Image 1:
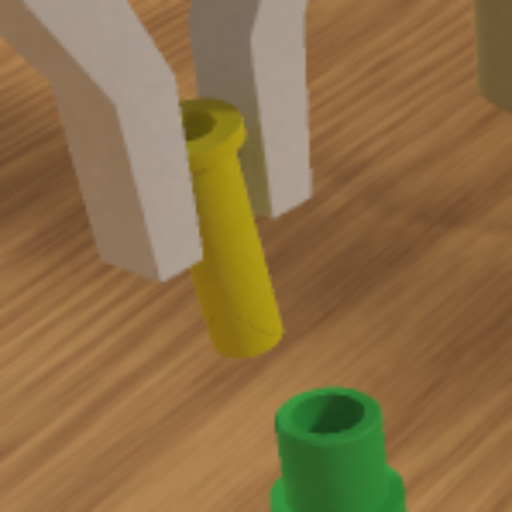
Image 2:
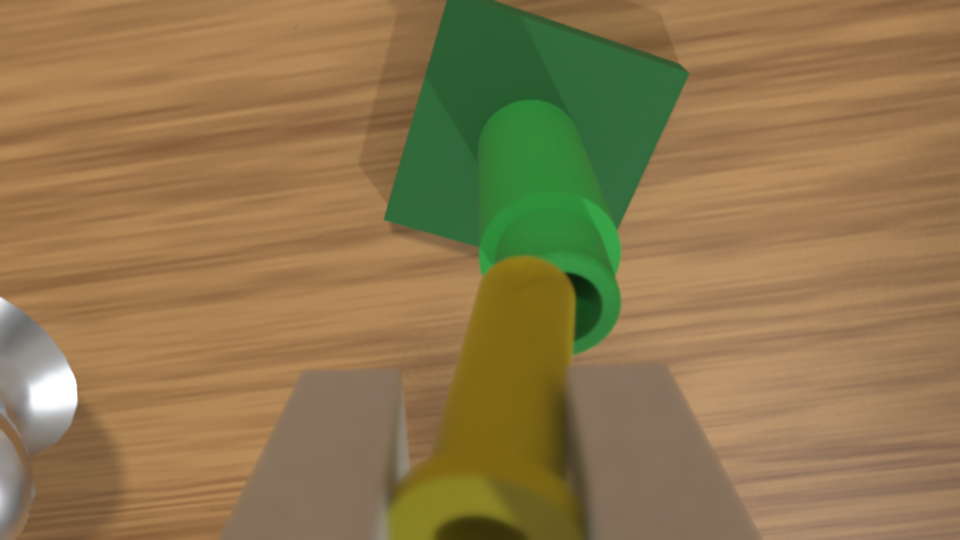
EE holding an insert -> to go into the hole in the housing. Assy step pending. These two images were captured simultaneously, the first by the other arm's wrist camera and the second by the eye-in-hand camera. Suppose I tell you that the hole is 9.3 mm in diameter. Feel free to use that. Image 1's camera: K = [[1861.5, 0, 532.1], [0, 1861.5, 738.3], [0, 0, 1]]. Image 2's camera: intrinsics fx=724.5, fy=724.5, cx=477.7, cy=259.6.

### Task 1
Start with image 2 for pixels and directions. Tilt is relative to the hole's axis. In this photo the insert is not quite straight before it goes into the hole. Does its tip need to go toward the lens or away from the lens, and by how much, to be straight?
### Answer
Toward the lens, 2°
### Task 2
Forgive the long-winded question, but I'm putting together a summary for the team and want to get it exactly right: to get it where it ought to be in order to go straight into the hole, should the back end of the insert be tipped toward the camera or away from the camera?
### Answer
Away
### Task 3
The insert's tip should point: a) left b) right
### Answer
a
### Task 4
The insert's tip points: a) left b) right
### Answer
b
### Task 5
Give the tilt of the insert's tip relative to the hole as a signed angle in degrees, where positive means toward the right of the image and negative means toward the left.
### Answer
+8°
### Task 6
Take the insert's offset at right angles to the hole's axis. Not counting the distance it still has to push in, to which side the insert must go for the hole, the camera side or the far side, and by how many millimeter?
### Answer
To the far side, 8.4 mm.
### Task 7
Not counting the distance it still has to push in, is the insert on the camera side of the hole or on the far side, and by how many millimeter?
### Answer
On the camera side, 8.4 mm.
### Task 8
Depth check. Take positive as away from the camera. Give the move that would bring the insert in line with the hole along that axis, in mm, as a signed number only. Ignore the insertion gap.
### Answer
+8.4
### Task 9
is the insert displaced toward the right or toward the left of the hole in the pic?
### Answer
toward the left
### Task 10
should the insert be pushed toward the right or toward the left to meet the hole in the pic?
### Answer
toward the right
